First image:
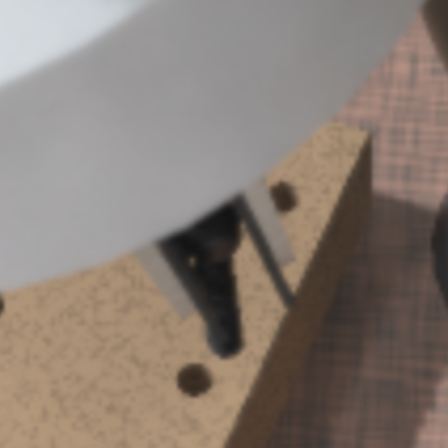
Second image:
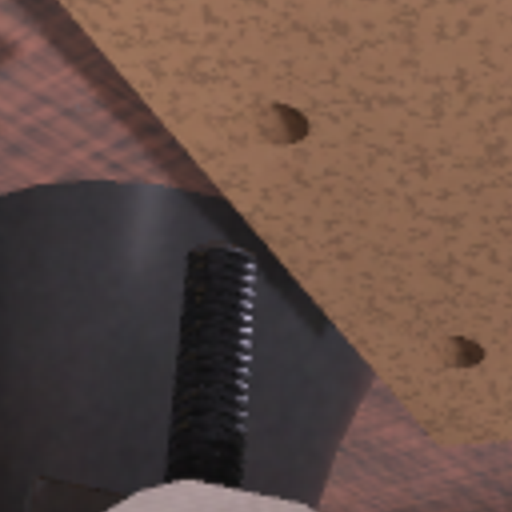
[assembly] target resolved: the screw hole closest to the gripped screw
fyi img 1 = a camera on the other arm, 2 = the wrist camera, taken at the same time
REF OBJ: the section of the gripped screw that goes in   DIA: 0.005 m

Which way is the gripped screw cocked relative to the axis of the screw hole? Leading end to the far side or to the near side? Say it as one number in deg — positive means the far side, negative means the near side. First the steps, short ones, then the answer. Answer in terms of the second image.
If it were straight, the gripped screw would be seen about 63° from end-on
It's seen about 65° from end-on
Its back end leans 65 - 63 = 2° to the far side, so its leading end points to the near side
Answer: -2
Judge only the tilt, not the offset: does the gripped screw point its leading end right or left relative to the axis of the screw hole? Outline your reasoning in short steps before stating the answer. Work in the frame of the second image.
Leading end at x=222, y=258
10 mm back along its center line: x=208, y=421
If it were straight, that would be at x=200, y=417
The difference has a component of 9.0 px right
At about 16.11 px/mm, that's 9.0 / 16.11 = 0.6 mm
Its back end leans asin(0.6 / 10) = 3° that way, so its leading end points left
Answer: left
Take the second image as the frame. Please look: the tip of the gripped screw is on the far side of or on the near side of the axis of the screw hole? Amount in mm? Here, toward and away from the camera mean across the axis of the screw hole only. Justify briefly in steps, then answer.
The second image: leading end at x=222, y=258, screw hole at x=273, y=123
The first image: leading end at x=226, y=344, screw hole at x=194, y=380
Let g be the gap along the axis, d the offset away from the second image's camera, and s the offset to the right in the second image
s ≈ -2.2 mm
In the second image it looks 8.9 mm out along the axis: 0.85 g + 0.53 d + 0.01 s = 8.9
In the first image it looks 5.2 mm across the axis (right is positive): 0.92 d - 0.4 s = 5.2
Solving: g = 7.6 mm, d = 4.7 mm
Answer: far side, 4.7 mm
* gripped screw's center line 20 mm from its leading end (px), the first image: x=211, y=244
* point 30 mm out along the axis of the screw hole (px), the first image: x=164, y=249
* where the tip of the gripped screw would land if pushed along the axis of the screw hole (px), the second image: x=237, y=155
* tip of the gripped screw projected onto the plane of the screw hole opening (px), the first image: x=231, y=373
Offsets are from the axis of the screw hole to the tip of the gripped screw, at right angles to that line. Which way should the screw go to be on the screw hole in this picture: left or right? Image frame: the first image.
left
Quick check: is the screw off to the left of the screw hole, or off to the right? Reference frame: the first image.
It's off to the right.
